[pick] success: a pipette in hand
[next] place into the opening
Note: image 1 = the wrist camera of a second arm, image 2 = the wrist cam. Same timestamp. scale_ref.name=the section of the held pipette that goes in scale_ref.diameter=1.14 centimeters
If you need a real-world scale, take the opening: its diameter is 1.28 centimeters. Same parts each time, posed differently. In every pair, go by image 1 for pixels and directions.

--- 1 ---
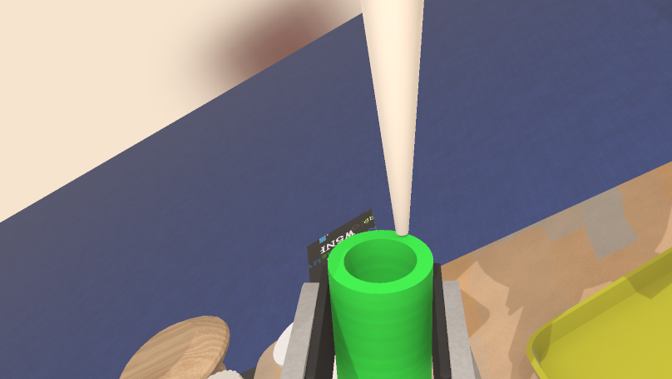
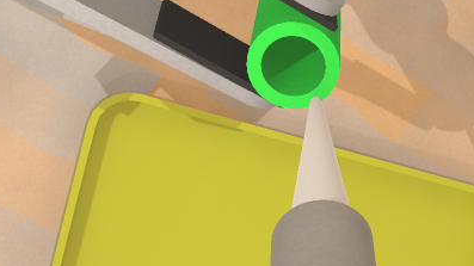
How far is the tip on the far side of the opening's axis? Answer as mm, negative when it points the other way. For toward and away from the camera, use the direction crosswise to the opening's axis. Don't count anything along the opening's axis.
7.6

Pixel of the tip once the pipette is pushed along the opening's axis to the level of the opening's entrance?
[402, 234]

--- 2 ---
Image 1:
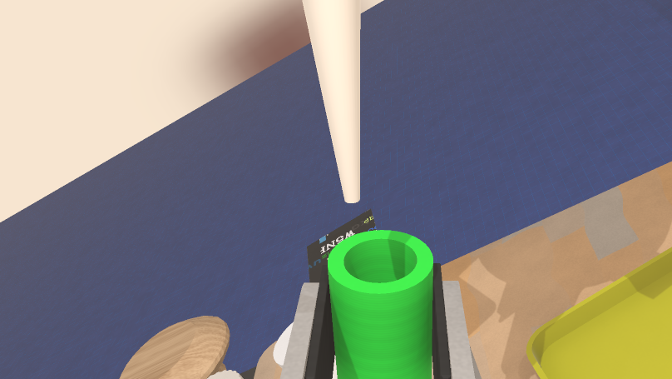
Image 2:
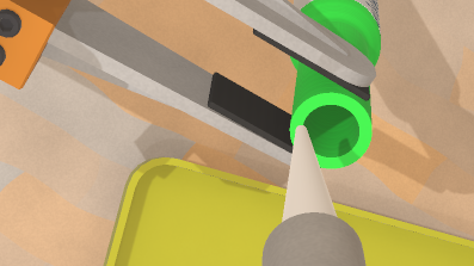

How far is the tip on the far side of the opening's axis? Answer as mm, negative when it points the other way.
-8.9

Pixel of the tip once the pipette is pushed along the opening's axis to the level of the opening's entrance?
[357, 293]
